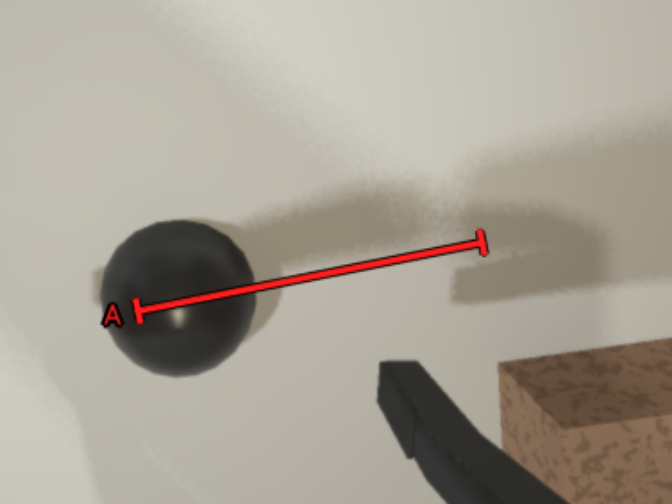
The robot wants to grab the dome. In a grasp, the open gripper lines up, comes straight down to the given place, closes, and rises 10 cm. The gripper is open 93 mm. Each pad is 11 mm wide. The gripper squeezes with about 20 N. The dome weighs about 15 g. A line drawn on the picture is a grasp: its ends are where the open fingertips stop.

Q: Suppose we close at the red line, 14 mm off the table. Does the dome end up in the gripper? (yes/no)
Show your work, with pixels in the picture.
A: Open fingertips: (138, 311) and (482, 242)
Way in: a finger hits the dome at (139, 339).
Answer: no
